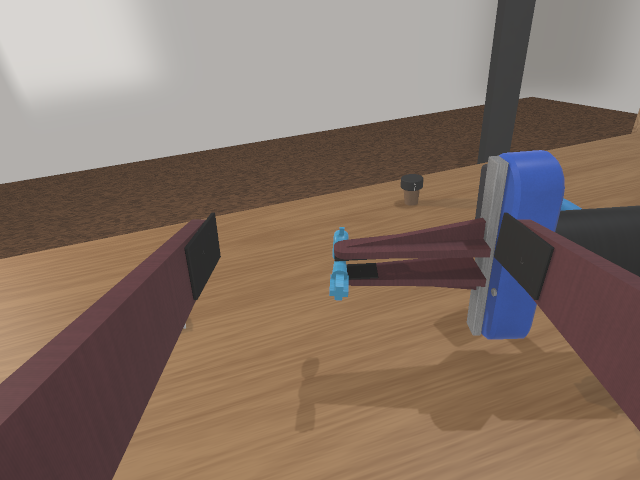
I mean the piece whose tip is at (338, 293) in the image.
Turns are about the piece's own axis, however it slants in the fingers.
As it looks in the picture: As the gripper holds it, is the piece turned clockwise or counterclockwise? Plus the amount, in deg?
8° clockwise
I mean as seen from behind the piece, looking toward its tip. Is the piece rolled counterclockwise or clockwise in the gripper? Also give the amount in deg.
8° counterclockwise
